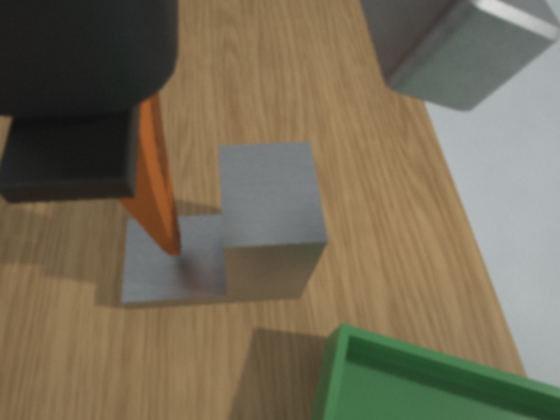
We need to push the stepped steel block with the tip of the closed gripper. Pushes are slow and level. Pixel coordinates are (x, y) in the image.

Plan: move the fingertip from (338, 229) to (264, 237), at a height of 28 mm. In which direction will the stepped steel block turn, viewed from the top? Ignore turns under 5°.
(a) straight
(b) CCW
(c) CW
a
